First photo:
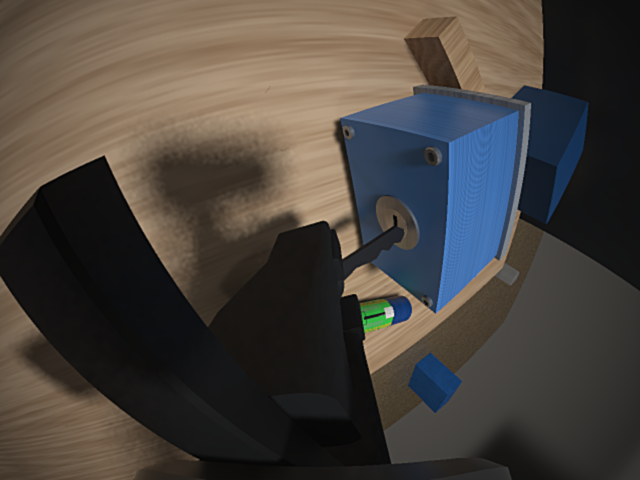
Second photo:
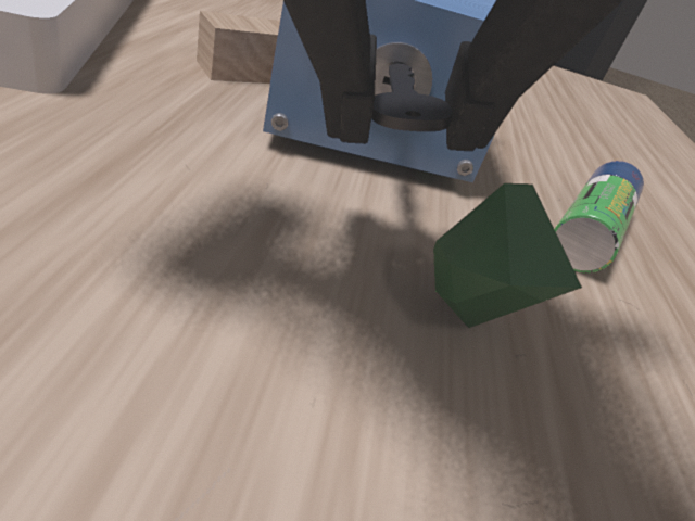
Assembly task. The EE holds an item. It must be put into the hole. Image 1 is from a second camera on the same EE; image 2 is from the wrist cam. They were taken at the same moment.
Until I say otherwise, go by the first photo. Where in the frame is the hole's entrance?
[395, 223]
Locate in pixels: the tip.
[402, 230]
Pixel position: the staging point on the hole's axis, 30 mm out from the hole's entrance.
[336, 259]
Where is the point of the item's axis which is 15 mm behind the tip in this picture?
[375, 249]
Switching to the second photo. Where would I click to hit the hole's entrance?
[395, 82]
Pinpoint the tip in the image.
[400, 66]
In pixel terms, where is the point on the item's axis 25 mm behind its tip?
[405, 90]
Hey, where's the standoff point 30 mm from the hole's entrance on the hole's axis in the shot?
[400, 117]
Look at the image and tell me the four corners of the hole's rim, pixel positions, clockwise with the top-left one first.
[384, 75], [408, 82], [405, 89], [382, 83]
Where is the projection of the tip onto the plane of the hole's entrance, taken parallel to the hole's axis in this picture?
[399, 65]
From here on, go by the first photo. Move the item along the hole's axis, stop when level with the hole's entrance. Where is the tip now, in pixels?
[405, 229]
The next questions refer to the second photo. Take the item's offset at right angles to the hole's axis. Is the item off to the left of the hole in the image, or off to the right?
It's off to the right.
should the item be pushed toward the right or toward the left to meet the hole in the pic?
toward the left
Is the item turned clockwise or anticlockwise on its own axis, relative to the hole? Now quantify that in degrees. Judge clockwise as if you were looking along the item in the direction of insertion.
10° anticlockwise
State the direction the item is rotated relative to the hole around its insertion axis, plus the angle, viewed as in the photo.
counterclockwise, 10°
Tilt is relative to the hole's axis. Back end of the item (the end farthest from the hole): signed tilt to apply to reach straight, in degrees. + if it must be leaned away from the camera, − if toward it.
2°
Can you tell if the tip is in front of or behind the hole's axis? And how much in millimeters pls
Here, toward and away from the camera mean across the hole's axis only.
5.1 mm in front
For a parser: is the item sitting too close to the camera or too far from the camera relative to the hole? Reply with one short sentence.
It is too close to the camera.
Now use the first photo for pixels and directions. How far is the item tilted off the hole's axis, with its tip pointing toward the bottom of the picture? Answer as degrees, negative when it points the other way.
-1
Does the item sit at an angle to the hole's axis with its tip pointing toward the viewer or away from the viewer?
Away
